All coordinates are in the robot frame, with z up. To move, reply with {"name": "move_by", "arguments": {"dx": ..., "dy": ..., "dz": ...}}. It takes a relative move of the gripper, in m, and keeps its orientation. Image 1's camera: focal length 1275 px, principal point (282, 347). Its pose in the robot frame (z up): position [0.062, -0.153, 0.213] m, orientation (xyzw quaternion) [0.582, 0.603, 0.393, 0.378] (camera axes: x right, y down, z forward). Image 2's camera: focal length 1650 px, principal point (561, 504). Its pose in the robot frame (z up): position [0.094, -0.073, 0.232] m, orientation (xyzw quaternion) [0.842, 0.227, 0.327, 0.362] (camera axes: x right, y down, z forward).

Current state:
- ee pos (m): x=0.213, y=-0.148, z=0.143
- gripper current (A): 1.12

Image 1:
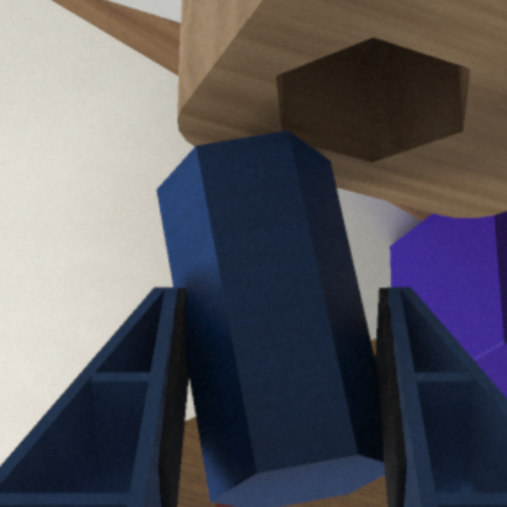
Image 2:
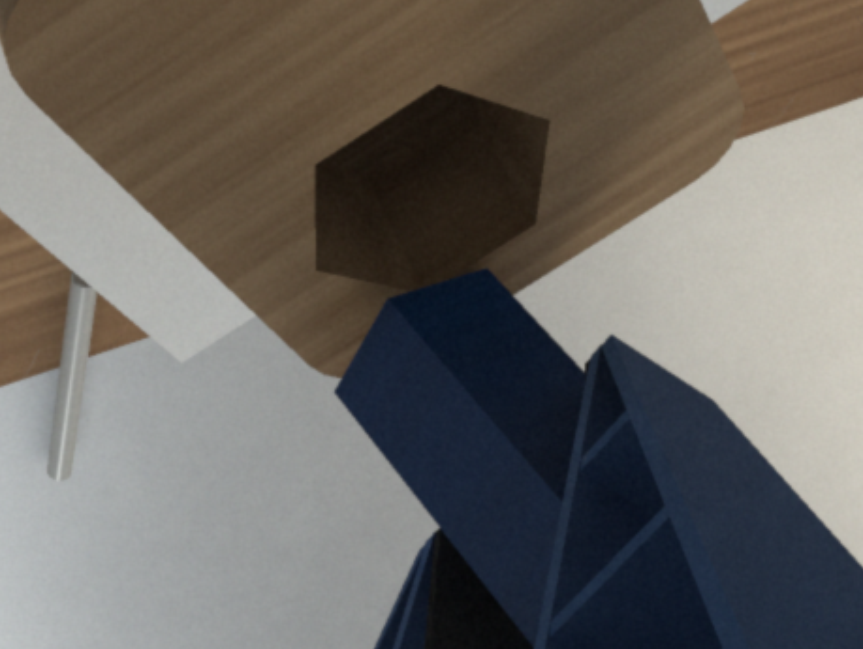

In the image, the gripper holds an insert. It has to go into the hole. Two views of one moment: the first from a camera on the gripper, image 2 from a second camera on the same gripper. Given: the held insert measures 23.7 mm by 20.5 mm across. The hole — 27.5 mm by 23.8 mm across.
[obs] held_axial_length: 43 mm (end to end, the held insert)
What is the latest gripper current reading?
1.12 A
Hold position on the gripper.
{"name": "move_by", "arguments": {"dx": 0.000, "dy": 0.000, "dz": 0.000}}
